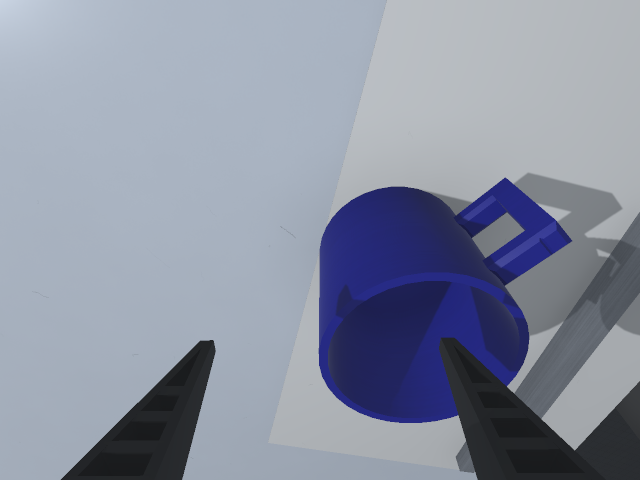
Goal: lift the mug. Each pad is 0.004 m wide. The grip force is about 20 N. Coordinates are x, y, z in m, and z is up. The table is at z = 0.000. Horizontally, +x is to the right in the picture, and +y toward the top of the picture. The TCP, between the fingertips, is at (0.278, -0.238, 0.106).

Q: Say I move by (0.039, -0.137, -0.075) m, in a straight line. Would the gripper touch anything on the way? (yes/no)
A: yes
